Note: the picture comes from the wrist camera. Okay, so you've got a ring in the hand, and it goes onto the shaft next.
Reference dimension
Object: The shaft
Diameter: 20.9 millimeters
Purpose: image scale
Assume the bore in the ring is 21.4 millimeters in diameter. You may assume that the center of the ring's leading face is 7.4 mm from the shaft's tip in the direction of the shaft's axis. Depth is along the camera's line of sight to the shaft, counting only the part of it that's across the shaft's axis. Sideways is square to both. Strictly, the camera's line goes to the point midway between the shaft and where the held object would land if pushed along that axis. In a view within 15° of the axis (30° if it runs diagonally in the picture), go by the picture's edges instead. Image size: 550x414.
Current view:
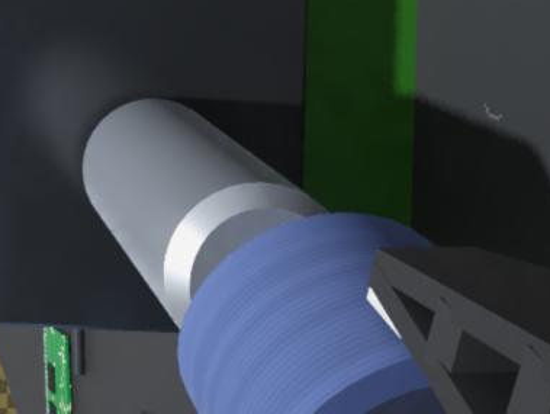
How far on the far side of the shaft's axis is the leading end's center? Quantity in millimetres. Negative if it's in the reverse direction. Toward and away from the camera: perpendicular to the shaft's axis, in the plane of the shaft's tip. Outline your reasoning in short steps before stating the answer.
Leading end at [315, 330], shaft at [268, 286]
Gap along the axis ≈ 7.4 mm
Pushed straight on, it lands at [279, 294]
Its miss has a component of 12.8 px farther from the camera
Scale that way ≈ 9.43 px/mm
Offset = 12.8 / 9.43 = 1.4 mm
So: 1.4
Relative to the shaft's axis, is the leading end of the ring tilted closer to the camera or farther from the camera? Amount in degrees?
closer, 15°
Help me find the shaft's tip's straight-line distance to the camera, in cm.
11.7 cm
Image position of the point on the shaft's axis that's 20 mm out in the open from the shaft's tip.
[379, 399]
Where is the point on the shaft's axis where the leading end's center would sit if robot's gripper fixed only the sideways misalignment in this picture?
[303, 322]
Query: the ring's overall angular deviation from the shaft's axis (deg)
17°
